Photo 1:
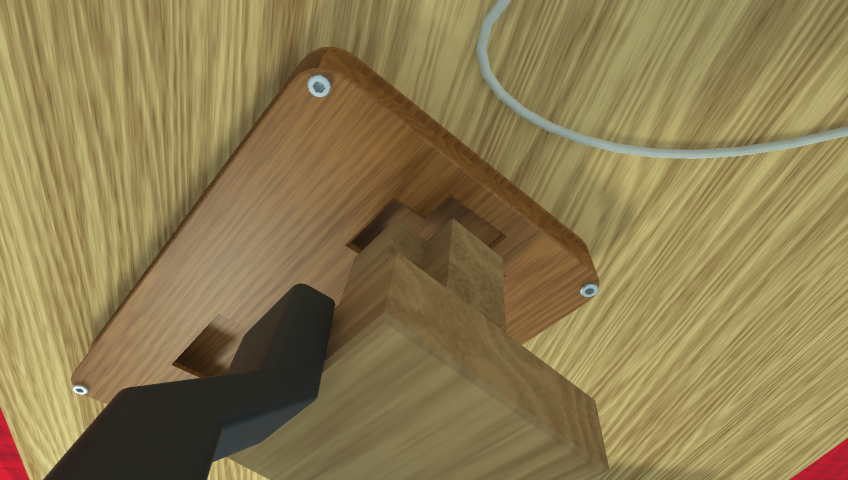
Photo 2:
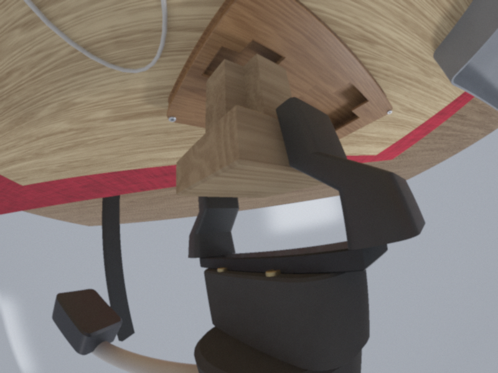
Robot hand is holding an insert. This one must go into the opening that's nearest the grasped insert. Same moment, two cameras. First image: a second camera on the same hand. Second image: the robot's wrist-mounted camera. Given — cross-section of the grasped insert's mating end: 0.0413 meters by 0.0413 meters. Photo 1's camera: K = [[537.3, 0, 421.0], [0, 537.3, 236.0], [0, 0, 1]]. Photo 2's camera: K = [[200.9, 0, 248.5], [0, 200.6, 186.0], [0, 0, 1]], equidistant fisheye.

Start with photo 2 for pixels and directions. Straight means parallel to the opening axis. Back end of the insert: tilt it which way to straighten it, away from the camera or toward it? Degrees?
Toward the camera, 5°
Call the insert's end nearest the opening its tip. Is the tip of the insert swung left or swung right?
It's swung right.
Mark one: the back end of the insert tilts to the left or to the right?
left
